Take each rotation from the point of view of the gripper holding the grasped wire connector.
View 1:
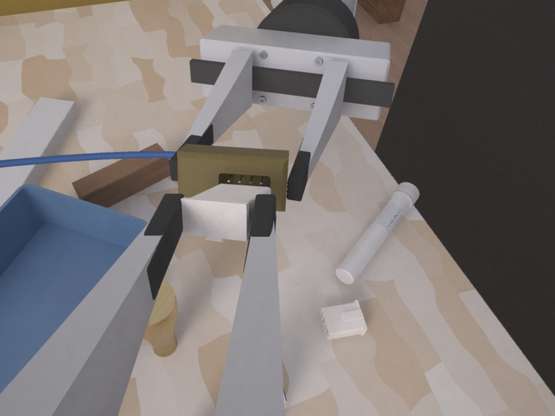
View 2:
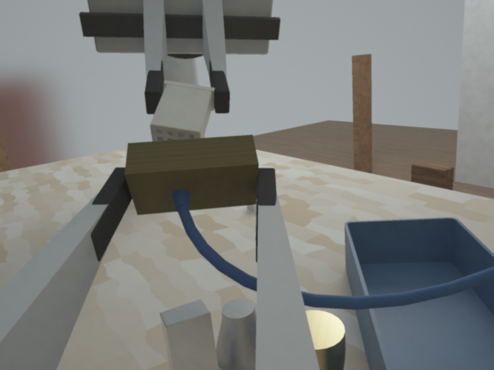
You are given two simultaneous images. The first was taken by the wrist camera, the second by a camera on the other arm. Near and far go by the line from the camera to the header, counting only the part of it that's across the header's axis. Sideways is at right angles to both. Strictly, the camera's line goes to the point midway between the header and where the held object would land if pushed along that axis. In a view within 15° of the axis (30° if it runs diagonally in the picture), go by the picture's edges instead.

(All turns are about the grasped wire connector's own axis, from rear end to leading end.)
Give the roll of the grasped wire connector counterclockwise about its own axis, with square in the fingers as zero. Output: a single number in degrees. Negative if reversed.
-1
